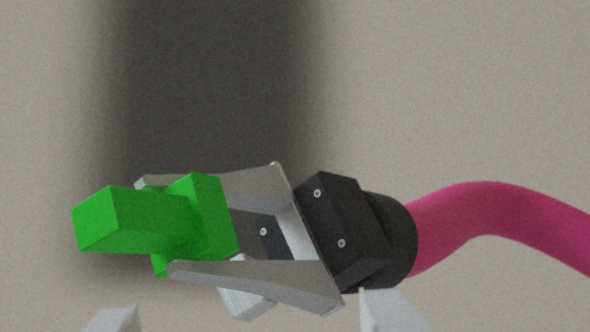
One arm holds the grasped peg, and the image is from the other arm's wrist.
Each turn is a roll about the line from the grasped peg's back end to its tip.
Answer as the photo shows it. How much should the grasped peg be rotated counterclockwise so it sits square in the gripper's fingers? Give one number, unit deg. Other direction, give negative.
9

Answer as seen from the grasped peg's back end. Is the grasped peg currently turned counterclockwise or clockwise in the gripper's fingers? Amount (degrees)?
Counterclockwise, 9°
